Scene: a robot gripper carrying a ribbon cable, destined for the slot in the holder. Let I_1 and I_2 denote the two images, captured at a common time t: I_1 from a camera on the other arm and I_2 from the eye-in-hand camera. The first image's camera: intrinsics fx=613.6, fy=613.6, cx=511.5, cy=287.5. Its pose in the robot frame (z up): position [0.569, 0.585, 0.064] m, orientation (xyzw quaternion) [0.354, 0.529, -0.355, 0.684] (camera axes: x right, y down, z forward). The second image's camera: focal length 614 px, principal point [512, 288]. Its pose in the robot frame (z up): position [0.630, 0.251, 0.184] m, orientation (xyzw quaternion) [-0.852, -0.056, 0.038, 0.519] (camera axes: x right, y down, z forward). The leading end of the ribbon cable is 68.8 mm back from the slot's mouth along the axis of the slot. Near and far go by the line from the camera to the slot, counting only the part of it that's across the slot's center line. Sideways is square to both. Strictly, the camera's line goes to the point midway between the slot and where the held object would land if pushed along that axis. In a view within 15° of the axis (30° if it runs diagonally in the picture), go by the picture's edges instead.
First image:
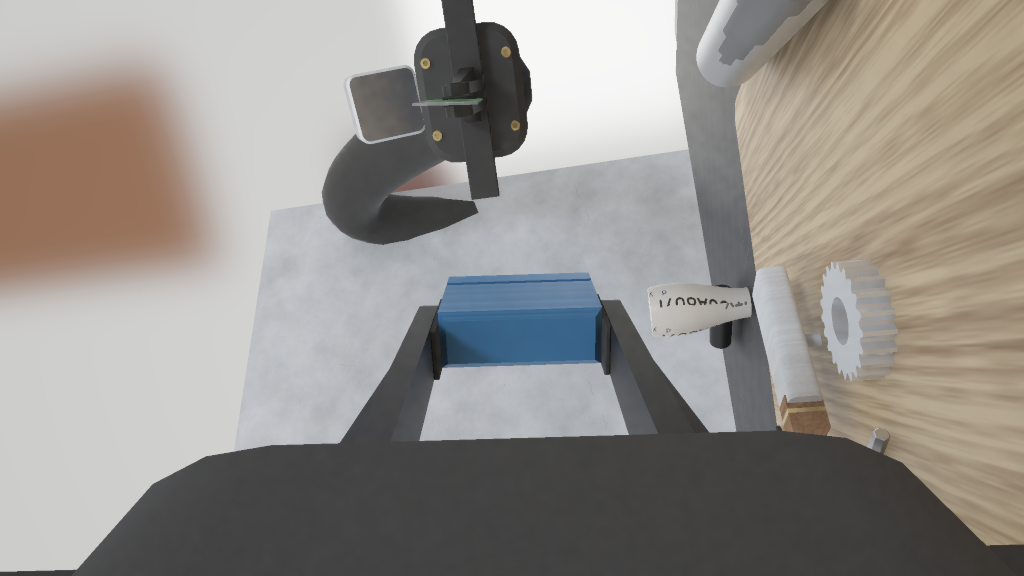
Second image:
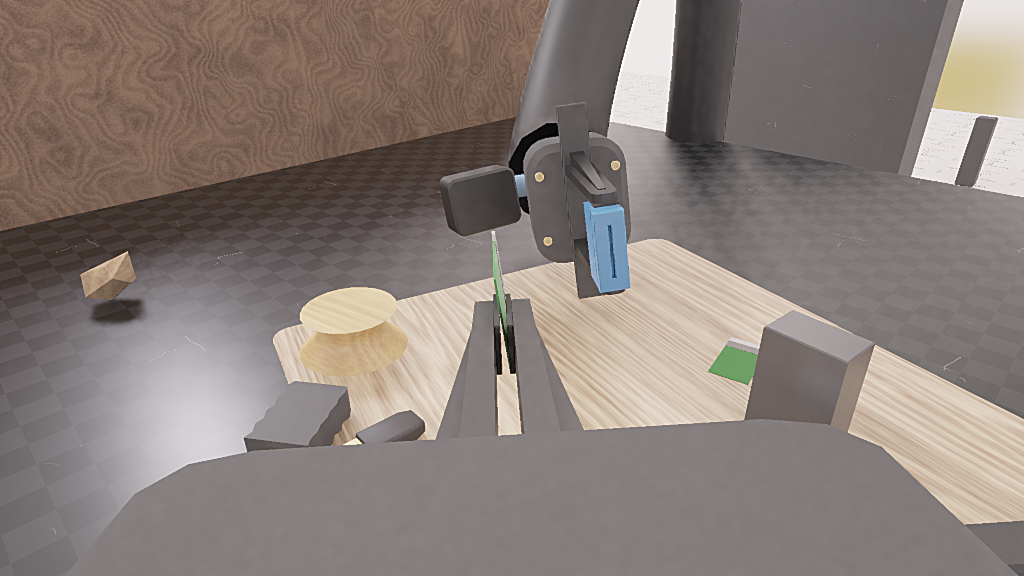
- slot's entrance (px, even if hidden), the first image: [519, 298]
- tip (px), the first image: [444, 104]
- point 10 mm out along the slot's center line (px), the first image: [518, 284]
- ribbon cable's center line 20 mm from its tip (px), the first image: [450, 101]
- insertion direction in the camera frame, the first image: [0.00, 0.32, -0.95]
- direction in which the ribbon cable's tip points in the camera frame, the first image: [0.00, 0.32, -0.95]
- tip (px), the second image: [499, 268]
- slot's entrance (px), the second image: [612, 252]
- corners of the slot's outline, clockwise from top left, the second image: [607, 225], [611, 225], [616, 278], [612, 278]
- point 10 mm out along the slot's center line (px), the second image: [617, 259]
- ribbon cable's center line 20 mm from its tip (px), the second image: [501, 294]
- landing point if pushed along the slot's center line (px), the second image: [496, 212]
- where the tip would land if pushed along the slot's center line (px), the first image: [409, 117]

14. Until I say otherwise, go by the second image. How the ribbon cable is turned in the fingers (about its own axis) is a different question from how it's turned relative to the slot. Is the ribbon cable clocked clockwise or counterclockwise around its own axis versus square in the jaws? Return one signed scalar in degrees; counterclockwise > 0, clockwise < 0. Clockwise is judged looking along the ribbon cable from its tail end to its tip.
+6

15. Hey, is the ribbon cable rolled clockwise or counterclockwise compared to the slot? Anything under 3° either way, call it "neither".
neither

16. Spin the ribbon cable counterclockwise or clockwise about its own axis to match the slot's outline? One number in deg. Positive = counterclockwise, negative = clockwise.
-1

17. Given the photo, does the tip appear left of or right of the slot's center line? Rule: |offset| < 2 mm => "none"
left

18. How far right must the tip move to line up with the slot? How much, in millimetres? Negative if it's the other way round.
+34

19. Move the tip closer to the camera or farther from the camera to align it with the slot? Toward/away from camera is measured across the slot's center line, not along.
farther

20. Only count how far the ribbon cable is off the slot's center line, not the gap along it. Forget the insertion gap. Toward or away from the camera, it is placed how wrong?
Too much toward the camera
